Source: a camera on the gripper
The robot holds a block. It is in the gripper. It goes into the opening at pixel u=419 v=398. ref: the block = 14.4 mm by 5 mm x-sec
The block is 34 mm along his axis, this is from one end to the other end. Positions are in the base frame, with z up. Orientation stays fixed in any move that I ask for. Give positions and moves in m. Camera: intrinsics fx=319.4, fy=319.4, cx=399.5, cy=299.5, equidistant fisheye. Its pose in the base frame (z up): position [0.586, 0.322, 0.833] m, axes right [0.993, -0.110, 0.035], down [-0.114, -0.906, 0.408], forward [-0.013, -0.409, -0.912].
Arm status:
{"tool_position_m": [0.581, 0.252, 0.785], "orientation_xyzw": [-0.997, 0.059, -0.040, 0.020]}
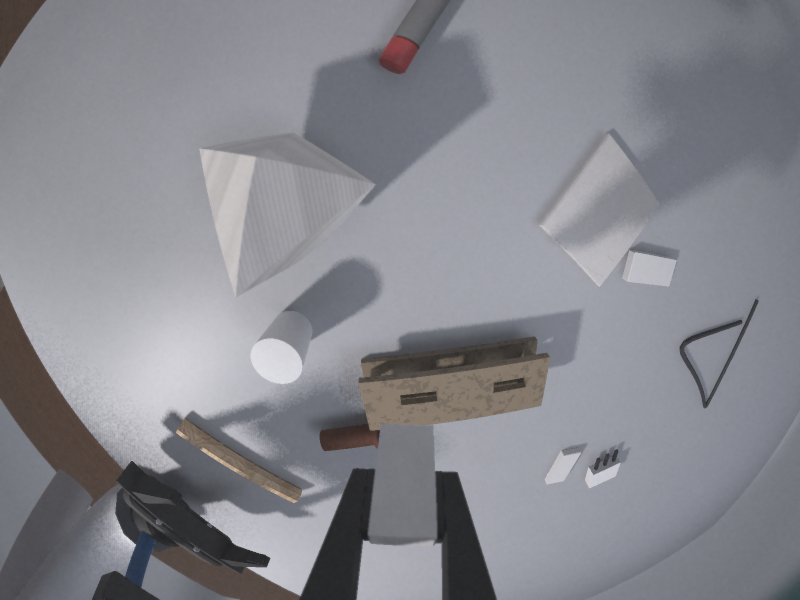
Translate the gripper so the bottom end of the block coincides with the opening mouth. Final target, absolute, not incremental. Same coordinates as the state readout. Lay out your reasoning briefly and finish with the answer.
Now at [0.581, 0.252, 0.785]
Move by [0.005, -0.021, -0.036]
x: 0.581 + 0.005 = 0.586
y: 0.252 - 0.021 = 0.231
z: 0.785 - 0.036 = 0.749
=> [0.586, 0.231, 0.749]

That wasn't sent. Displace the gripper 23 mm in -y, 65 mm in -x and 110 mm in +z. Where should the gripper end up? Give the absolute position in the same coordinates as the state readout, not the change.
[0.516, 0.229, 0.895]
